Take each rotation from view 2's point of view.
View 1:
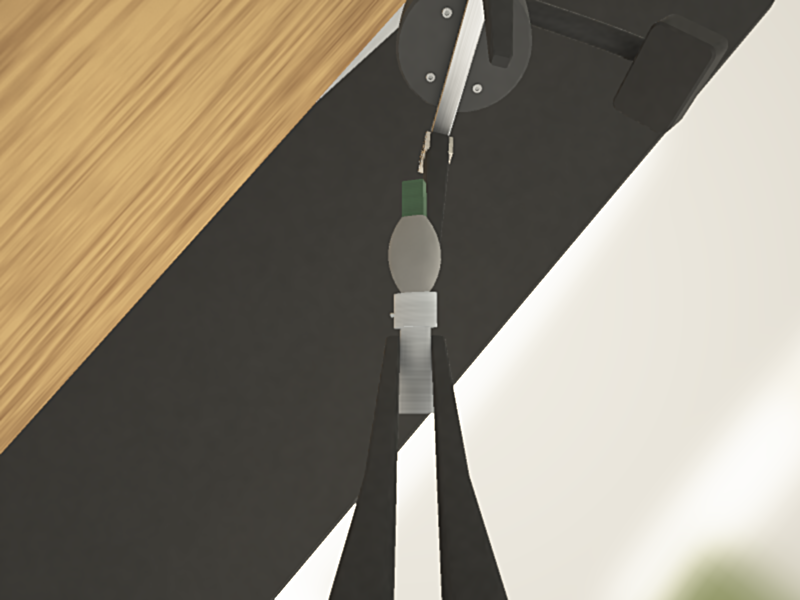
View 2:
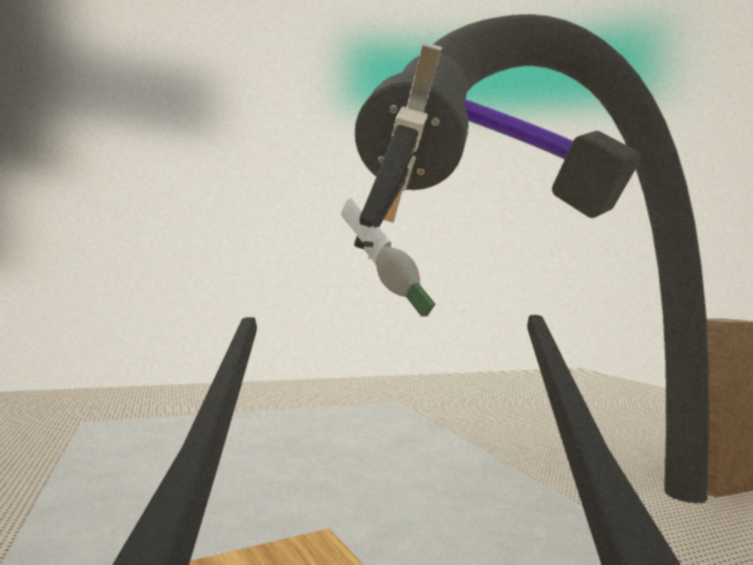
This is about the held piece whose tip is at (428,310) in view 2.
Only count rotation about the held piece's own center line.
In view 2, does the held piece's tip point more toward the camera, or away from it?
toward

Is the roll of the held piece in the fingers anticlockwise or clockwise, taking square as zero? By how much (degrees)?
16° clockwise

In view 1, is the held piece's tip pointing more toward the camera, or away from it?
away
